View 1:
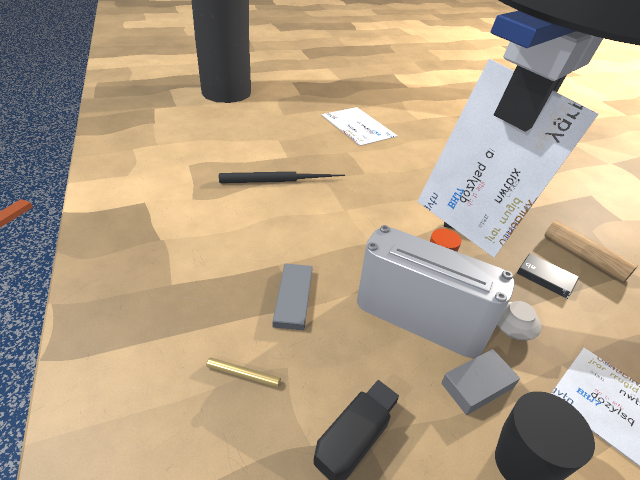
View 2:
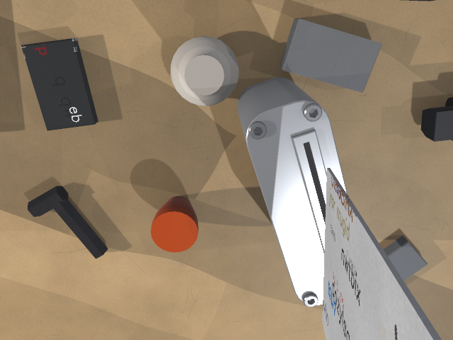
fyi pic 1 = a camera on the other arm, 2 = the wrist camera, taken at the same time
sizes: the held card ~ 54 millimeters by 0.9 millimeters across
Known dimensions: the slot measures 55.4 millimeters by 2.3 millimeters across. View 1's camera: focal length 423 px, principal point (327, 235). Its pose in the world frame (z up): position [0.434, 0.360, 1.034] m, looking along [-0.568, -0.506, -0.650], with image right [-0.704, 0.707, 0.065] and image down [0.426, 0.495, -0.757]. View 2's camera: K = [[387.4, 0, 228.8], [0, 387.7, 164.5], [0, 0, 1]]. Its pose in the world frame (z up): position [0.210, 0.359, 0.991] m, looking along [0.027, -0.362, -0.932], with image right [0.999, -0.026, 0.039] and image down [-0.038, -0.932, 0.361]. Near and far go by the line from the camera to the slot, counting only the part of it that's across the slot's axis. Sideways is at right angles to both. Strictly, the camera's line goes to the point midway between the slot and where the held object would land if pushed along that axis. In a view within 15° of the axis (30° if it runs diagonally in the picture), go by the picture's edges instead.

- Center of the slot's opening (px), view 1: (439, 266)
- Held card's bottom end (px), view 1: (454, 228)
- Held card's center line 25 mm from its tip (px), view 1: (475, 193)
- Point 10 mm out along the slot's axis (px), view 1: (443, 253)
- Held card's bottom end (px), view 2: (325, 248)
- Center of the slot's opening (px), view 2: (323, 207)
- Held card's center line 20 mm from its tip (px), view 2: (336, 280)
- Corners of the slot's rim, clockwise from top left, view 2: (303, 143), (309, 141), (341, 263), (335, 264)
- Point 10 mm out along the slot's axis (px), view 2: (330, 220)
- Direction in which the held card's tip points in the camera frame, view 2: [0.10, -0.23, 0.97]
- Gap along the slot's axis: 25.4 mm
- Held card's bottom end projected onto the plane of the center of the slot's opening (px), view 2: (307, 211)
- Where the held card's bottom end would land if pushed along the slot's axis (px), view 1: (443, 260)

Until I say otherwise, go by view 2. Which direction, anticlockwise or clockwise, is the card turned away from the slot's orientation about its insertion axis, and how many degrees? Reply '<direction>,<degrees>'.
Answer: clockwise,16

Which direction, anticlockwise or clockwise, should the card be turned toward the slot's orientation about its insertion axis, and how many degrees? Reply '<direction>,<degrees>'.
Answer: anticlockwise,16

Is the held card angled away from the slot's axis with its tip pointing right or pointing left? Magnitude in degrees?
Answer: 3 degrees right

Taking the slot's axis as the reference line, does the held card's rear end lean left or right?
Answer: Left

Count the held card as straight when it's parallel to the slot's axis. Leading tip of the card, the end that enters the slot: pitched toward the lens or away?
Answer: Away

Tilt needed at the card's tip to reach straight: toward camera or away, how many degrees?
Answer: Toward, 11°
